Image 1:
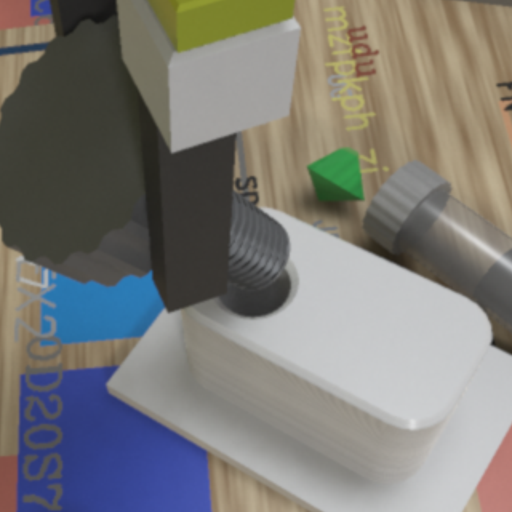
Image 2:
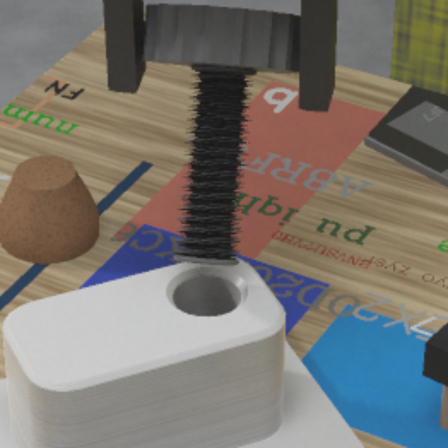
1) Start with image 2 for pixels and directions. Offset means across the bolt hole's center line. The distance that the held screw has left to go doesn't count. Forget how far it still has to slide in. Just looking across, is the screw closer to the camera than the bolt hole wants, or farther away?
closer
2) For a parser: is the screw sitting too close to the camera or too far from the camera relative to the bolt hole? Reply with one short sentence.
It is too close to the camera.
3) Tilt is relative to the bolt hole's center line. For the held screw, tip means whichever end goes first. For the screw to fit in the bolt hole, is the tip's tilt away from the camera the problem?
No
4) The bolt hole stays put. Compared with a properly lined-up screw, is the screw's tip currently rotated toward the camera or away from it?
The tip is rotated 33° toward the camera.
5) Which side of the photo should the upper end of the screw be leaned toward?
The left.
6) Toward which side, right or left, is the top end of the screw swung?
right
